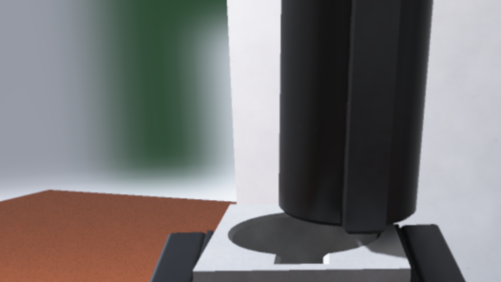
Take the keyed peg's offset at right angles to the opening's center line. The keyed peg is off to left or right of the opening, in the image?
Right

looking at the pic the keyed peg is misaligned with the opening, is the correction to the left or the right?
to the left

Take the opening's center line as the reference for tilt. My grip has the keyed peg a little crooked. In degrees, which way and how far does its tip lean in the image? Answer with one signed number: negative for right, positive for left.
3°

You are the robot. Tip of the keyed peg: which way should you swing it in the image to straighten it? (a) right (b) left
a

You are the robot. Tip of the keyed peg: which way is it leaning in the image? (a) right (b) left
b

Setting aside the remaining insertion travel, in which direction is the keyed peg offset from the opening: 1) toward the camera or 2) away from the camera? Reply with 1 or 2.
2

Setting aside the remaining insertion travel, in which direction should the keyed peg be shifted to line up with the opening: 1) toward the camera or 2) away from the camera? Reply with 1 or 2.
1
